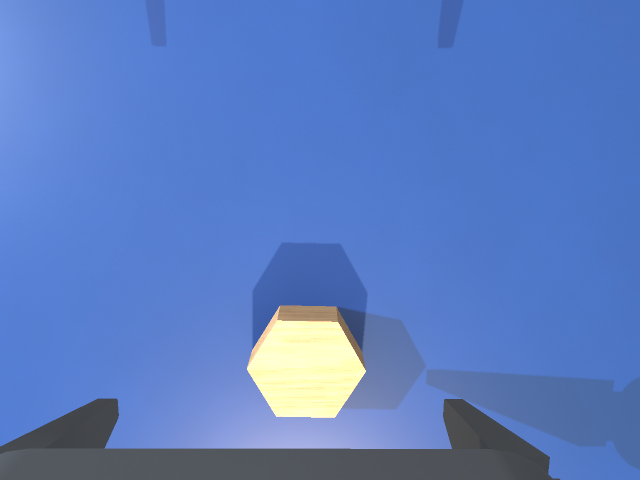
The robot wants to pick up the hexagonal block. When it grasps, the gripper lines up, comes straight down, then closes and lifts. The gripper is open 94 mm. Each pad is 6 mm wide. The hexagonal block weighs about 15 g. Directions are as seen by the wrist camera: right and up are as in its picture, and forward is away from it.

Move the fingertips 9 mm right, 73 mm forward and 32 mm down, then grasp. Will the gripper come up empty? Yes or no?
Yes

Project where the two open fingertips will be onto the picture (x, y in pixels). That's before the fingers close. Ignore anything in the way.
[204, 427] and [423, 427]

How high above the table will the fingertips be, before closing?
5 mm

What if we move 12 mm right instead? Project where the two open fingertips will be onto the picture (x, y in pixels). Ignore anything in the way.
[159, 407] and [484, 407]

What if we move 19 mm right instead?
[185, 407] and [510, 407]

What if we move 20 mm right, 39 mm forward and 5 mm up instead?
[214, 358] and [473, 358]

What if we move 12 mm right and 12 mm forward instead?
[172, 395] and [473, 395]

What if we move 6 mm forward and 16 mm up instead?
[125, 349] and [438, 349]

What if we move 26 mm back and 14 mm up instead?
[76, 385] and [468, 386]

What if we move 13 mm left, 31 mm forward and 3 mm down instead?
[115, 387] and [385, 388]
